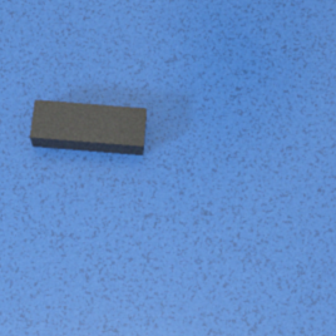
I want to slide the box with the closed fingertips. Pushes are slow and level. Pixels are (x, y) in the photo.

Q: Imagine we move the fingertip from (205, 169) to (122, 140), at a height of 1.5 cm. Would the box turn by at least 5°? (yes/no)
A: no

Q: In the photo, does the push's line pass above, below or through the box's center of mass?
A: Through it
